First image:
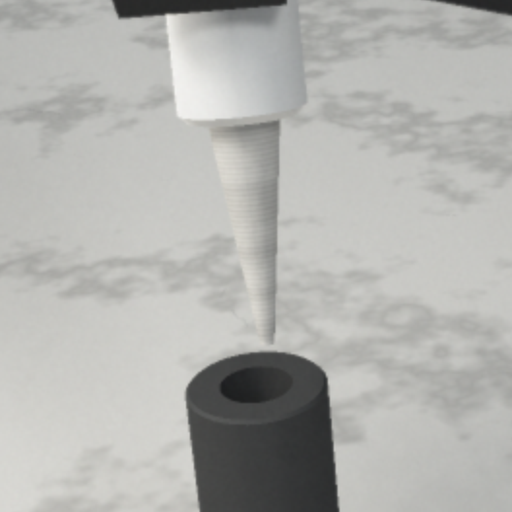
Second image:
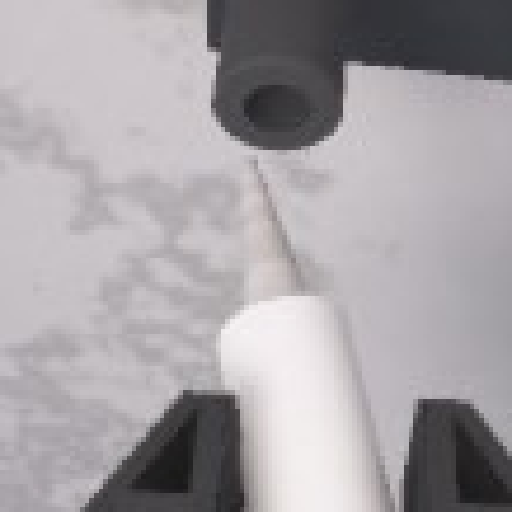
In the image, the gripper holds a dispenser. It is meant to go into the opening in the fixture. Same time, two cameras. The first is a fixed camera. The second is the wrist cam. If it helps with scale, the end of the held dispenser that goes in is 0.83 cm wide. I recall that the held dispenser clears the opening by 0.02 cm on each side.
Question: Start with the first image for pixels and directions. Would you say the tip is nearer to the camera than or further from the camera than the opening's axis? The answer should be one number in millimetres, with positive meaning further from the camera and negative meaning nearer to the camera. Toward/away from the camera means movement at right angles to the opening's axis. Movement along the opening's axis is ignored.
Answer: -3.4
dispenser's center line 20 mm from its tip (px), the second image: (273, 284)
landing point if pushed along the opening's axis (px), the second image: (252, 118)
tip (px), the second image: (248, 158)
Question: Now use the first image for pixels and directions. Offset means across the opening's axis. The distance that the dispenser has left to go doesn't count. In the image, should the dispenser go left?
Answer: Yes
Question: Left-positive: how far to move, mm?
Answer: 1.8 mm
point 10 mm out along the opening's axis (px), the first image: (248, 308)
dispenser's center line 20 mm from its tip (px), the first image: (249, 172)
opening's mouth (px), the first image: (256, 384)
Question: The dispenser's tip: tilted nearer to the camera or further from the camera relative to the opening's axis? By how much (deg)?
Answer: 13° nearer
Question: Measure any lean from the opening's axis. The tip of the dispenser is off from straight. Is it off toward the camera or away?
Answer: toward
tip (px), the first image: (267, 343)
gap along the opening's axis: 7.0 mm
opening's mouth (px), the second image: (277, 108)
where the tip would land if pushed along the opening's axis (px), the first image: (272, 396)
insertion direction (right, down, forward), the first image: [0.08, 0.91, 0.40]
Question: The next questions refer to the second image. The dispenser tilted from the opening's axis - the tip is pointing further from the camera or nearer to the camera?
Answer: further
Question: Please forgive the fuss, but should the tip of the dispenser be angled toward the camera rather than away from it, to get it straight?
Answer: Yes
